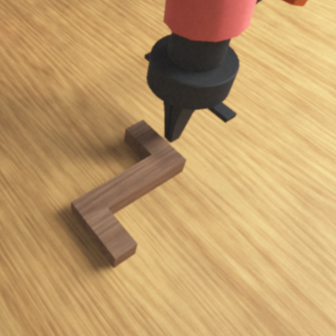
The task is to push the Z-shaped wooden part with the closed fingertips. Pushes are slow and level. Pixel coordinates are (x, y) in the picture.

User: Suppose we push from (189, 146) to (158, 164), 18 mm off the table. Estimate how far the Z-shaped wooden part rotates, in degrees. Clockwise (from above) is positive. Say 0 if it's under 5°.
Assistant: 0
